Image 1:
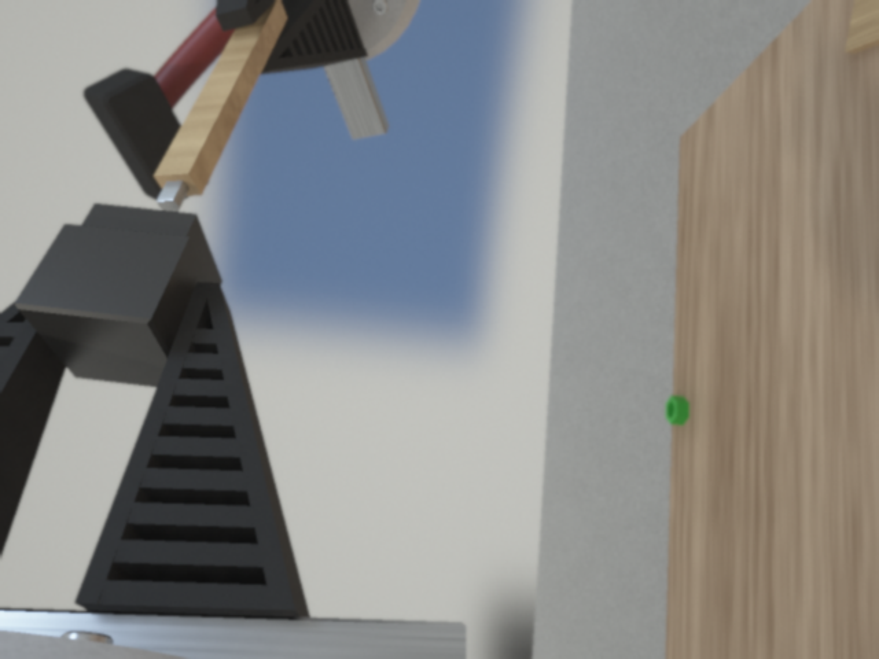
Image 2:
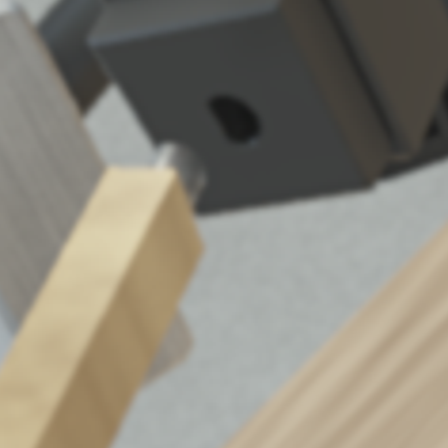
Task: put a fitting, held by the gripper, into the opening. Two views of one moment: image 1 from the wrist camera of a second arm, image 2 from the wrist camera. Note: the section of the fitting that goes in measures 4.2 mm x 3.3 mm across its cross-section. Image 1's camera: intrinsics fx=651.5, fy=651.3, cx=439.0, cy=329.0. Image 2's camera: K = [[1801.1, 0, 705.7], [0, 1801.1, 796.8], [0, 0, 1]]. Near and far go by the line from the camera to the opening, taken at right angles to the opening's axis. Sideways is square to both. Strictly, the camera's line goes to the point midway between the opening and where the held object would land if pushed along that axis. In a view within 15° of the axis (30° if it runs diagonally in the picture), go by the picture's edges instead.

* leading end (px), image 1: (167, 205)
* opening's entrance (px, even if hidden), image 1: (163, 242)
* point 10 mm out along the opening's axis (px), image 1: (182, 204)
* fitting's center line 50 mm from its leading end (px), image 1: (245, 55)
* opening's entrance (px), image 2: (232, 120)
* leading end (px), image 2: (180, 165)
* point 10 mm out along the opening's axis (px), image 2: (194, 197)
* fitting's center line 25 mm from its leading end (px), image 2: (69, 383)
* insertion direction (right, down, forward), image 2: [0.16, -0.82, 0.55]
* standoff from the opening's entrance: 9 mm
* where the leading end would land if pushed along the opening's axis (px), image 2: (215, 97)
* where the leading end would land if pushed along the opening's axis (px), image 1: (150, 239)

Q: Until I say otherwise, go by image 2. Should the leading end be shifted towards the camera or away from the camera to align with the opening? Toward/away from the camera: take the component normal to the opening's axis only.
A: away

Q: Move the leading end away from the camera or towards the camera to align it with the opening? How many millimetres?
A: away, 1 mm

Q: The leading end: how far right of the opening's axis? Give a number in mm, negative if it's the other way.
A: -2

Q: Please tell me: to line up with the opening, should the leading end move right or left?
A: right

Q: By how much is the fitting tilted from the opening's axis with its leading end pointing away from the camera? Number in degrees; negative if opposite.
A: 0

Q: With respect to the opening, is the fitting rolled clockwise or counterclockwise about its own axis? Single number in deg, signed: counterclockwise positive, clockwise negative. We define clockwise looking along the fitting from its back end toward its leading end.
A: -12

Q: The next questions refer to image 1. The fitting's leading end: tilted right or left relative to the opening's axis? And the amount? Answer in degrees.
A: 0 degrees
